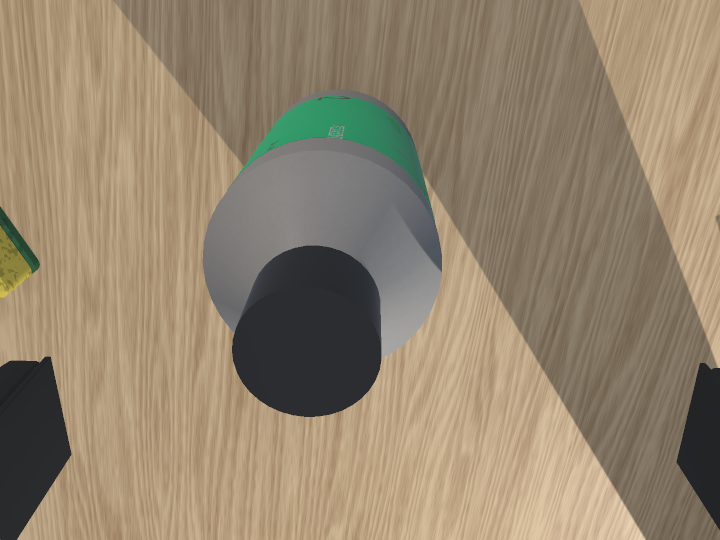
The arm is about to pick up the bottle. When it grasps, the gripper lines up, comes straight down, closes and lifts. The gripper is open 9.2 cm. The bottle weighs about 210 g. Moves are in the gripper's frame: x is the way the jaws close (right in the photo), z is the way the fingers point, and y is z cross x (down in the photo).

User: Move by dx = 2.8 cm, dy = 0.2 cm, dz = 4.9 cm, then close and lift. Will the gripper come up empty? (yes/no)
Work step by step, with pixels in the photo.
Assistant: Open fingertips: (287, 284) and (715, 287)
Their height above the table: 11.2 cm
Way in: a finger hits the bottle at (271, 374).
Answer: yes

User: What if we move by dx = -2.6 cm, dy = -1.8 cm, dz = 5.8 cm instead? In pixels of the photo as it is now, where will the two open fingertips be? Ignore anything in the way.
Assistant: (42, 180) and (463, 183)

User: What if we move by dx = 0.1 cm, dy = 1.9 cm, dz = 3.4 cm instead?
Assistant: (155, 385) and (601, 390)
